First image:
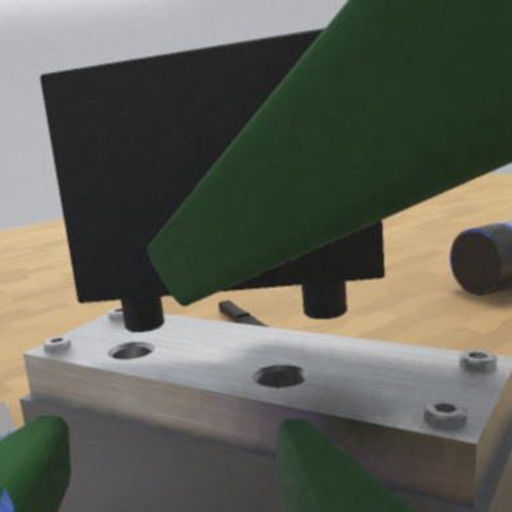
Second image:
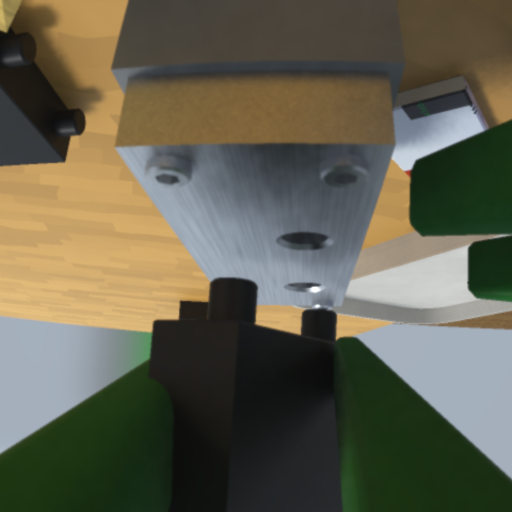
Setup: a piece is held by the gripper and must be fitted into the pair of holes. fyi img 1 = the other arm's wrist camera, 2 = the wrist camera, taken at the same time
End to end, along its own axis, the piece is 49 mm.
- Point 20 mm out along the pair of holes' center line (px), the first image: (190, 263)
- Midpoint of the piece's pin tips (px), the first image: (232, 321)

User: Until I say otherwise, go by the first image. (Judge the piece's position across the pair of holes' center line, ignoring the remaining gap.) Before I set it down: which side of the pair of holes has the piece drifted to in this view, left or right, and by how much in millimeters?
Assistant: Right, 7.1 millimeters

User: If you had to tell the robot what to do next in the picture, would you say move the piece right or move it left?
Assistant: I'd say move it left.

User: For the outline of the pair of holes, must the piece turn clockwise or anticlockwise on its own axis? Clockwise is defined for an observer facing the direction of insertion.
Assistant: Clockwise
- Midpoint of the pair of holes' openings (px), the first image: (199, 362)
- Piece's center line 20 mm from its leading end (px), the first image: (221, 218)
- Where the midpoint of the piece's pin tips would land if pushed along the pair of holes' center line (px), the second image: (284, 260)

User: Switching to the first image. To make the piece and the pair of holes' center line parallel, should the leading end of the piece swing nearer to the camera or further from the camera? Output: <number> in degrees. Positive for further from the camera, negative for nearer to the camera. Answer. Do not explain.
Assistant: 3

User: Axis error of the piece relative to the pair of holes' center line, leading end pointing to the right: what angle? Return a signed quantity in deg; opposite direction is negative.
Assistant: 1
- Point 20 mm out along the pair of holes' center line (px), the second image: (303, 363)
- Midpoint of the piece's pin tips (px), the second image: (283, 298)

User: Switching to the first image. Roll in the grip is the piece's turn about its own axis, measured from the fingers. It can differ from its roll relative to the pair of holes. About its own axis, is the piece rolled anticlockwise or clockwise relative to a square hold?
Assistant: Anticlockwise
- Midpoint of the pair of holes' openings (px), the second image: (304, 268)
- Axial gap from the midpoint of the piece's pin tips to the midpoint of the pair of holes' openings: 7.9 mm
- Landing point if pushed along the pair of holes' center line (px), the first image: (235, 358)
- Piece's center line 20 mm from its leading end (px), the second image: (277, 400)
